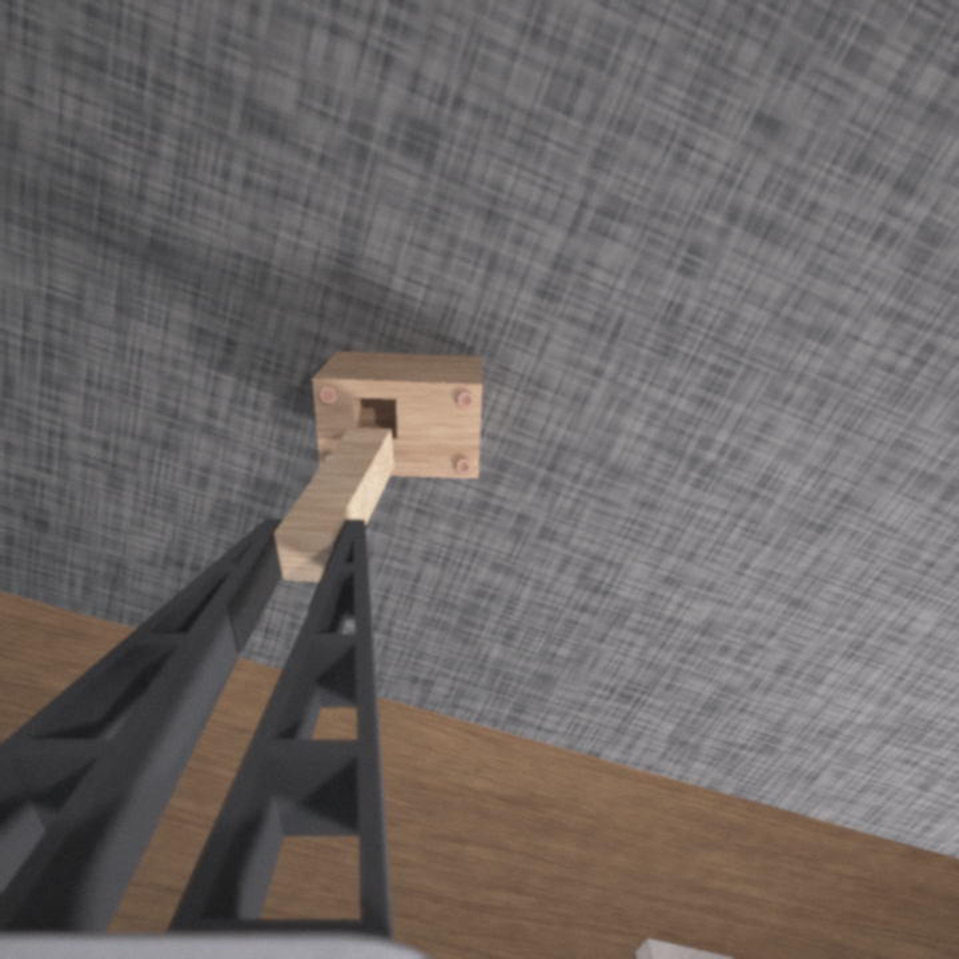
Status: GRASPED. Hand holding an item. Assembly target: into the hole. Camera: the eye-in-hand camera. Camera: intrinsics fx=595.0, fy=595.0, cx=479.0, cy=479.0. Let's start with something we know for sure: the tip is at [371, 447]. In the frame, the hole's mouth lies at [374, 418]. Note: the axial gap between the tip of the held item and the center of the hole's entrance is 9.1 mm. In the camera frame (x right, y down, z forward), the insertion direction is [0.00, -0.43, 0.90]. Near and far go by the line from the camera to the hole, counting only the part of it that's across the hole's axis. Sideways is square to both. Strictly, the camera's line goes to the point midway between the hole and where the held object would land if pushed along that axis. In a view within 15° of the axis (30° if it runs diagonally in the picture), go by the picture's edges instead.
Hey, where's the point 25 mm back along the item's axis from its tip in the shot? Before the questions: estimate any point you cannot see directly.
[351, 481]

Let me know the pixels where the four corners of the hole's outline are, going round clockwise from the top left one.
[352, 398], [395, 399], [396, 438], [355, 437]

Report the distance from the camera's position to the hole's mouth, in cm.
22.0 cm

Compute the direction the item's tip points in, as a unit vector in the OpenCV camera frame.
[0.09, -0.48, 0.87]

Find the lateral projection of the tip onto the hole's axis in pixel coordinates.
[370, 427]

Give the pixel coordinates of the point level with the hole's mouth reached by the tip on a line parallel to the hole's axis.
[375, 438]

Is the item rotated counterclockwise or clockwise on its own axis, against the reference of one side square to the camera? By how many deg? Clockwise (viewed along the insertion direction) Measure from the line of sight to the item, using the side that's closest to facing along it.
32° counterclockwise

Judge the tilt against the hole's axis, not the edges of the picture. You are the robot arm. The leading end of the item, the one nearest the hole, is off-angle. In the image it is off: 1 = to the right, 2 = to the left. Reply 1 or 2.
1

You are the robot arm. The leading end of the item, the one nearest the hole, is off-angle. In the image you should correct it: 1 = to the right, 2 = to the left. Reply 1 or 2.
2

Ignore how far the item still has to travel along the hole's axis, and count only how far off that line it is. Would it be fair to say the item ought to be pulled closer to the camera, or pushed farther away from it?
pulled

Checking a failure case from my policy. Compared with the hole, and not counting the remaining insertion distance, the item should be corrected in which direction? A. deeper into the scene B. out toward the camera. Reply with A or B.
B

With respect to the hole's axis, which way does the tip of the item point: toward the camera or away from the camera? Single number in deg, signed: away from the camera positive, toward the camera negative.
-5

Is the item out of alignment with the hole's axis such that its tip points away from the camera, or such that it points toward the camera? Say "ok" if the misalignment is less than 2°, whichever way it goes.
Toward

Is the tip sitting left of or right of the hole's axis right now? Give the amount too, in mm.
3.1 mm right

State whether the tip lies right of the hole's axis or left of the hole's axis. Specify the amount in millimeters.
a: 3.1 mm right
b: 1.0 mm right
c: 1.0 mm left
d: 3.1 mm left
a

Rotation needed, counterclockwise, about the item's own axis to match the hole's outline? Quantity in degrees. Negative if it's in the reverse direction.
-2
